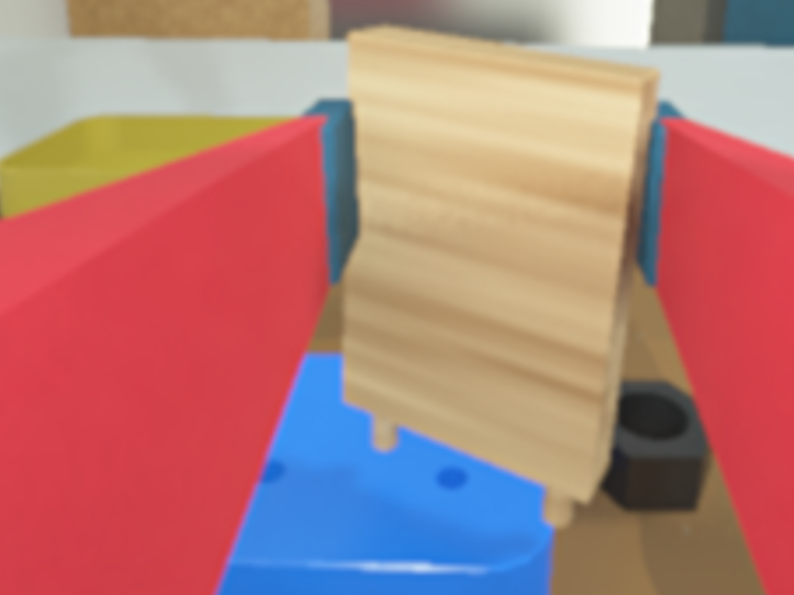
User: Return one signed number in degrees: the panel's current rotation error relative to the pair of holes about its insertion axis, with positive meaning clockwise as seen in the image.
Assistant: 26

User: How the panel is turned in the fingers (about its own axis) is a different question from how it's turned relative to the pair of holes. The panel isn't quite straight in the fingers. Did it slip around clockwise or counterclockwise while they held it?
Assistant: It slipped around clockwise, 26 degrees.

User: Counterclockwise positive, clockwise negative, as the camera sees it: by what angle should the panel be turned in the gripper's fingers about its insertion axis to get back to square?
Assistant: 26°

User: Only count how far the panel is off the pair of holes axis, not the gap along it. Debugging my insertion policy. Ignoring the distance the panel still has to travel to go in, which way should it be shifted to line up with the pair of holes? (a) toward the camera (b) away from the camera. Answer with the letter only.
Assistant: b

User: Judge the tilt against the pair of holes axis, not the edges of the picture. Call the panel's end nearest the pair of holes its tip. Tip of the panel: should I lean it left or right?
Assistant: Right.

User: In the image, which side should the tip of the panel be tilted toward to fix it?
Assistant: Right

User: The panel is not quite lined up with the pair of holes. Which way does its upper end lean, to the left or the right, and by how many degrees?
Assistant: To the right, 2°

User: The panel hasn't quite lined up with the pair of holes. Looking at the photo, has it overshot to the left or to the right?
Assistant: It has overshot to the right.
